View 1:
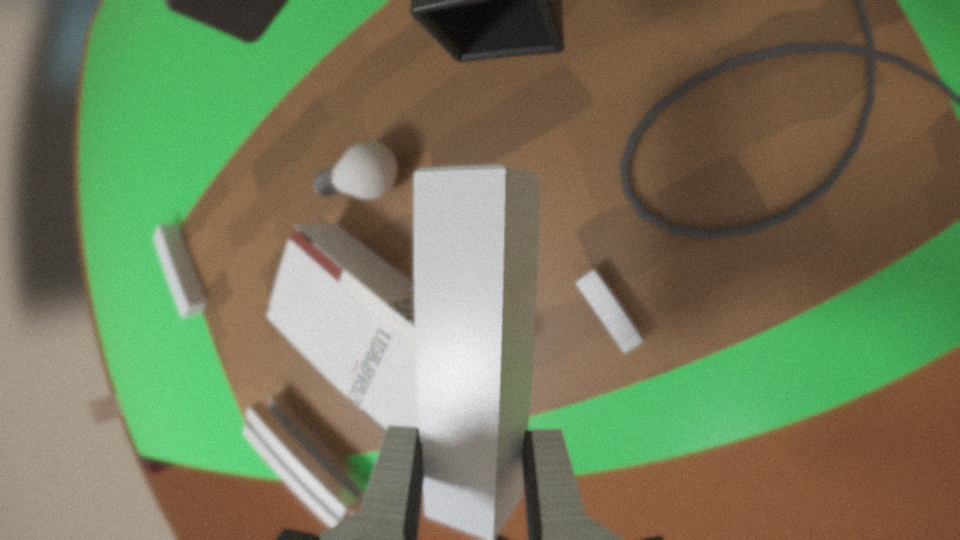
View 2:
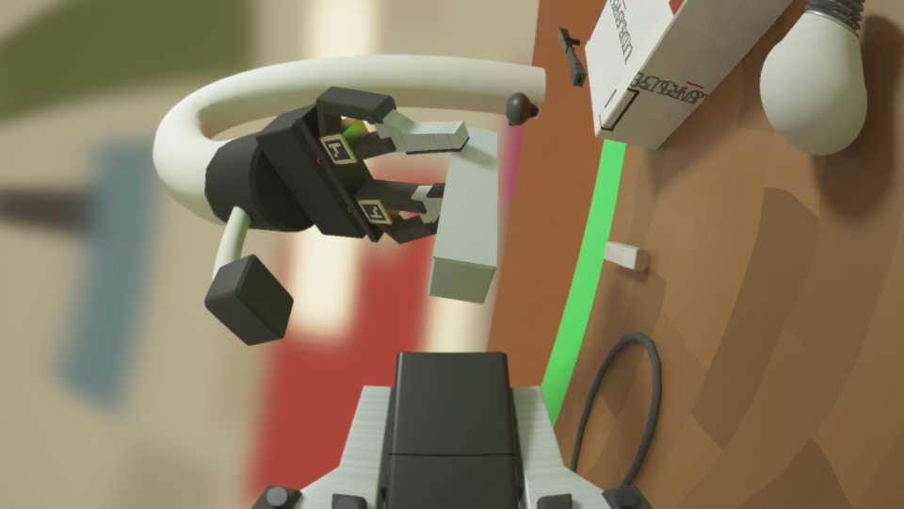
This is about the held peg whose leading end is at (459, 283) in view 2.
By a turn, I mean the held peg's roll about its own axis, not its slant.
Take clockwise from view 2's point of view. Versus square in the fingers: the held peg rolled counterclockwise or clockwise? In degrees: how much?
clockwise, 27°
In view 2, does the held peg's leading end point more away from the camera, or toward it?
toward
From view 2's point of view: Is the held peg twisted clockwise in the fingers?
yes
